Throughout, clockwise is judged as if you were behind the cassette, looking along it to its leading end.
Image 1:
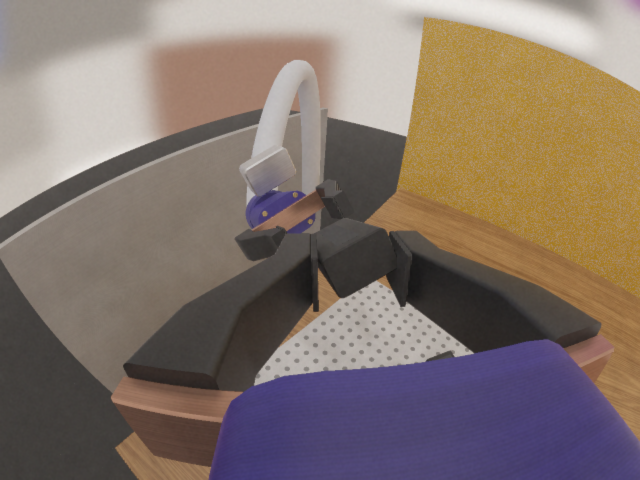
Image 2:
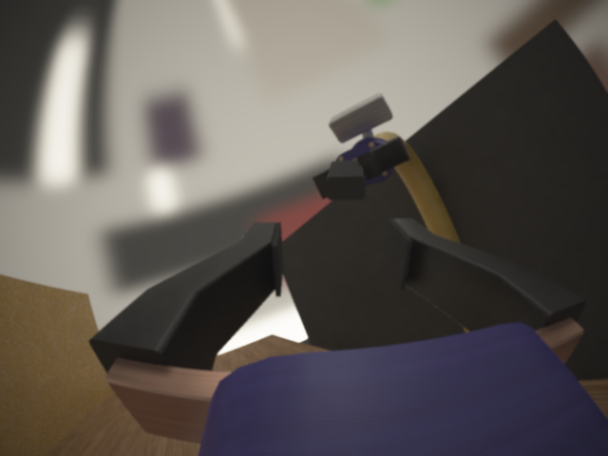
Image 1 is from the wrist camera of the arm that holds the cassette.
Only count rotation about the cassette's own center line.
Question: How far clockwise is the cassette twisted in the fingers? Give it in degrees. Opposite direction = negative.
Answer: -25

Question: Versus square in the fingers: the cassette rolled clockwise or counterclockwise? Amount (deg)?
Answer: 25 degrees counterclockwise
